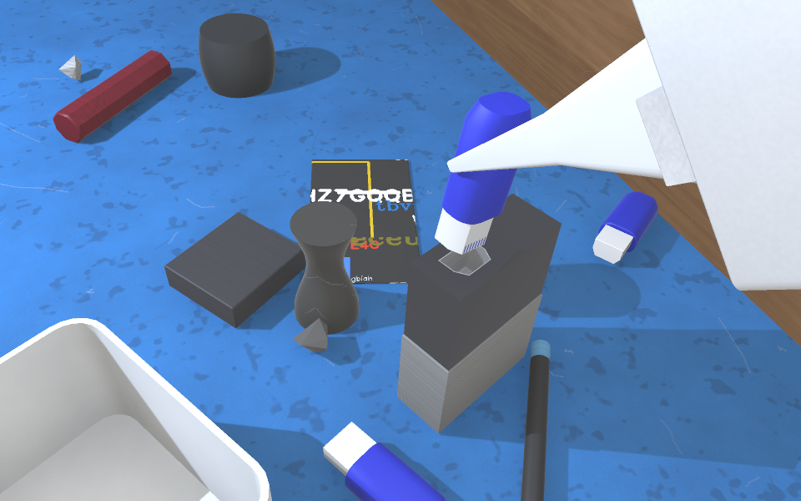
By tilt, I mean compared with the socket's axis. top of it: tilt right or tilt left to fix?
left

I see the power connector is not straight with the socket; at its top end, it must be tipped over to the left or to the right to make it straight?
It must be tipped to the left.

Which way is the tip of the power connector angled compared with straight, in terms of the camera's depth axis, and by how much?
Toward the camera, 6°

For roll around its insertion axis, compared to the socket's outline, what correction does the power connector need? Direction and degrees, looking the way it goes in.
Counterclockwise 5°

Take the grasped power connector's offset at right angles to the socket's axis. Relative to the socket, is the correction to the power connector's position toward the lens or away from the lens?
Away from the lens

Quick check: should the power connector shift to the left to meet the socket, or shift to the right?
It should shift to the right.
